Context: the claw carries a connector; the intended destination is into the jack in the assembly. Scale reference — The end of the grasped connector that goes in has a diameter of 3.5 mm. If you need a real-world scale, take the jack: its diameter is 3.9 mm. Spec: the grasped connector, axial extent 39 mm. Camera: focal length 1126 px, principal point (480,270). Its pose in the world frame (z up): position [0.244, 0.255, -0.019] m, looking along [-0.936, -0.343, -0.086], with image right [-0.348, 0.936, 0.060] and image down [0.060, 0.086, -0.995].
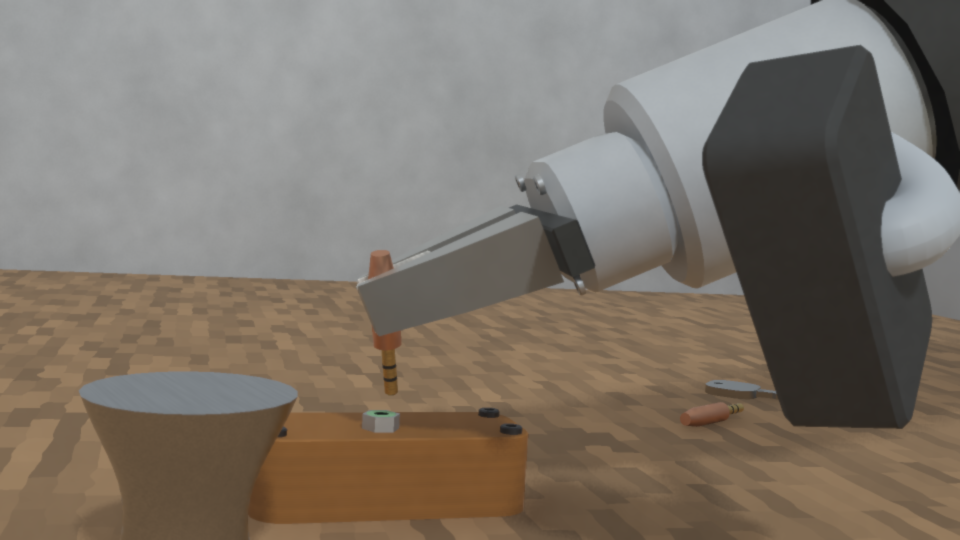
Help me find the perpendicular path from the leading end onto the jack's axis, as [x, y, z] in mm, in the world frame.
[-0.3, -2.7, 0.0]
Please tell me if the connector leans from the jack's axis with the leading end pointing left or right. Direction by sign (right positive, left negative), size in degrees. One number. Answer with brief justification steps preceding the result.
Leading end at (391,393)
30 mm back along its center line: (382,285)
If it were straight, that would be at (397,277)
The difference has a component of 14.5 px left
At about 3.98 px/mm, that's 14.5 / 3.98 = 3.6 mm
Its rear end leans asin(3.6 / 30) = 7° that way, so its leading end points right
=> 7
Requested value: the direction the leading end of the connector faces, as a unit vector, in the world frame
[-0.30, 0.00, -0.95]
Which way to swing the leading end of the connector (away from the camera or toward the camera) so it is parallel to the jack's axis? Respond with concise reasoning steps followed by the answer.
If it were straight, the connector would be seen about 79° from end-on
It's seen about 63° from end-on
Its rear end leans 79 - 63 = 16° toward the camera, so its leading end points away from the camera
=> Toward
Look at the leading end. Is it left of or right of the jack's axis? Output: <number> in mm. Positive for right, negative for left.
2.4
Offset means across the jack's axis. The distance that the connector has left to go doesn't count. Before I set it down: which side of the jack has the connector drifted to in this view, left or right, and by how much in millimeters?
Right, 2.4 millimeters
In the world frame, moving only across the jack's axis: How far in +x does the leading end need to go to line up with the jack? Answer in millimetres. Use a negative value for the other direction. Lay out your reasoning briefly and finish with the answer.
Move right ≈ -2.4 mm, along [-0.41, 0.91, 0.00]
Move away from the camera ≈ 1.4 mm, along [-0.91, -0.41, 0.00]
x: -2.4 × -0.41 + 1.4 × -0.91 = -0.3 mm
=> -0.3
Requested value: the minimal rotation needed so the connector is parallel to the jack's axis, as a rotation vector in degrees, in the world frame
[0, -17, 0]
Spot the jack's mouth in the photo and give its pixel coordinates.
(381,413)
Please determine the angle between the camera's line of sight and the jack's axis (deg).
78°
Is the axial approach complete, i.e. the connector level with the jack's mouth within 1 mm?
No
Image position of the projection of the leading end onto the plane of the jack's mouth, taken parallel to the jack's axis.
(390,415)
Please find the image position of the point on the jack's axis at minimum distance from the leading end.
(382,392)
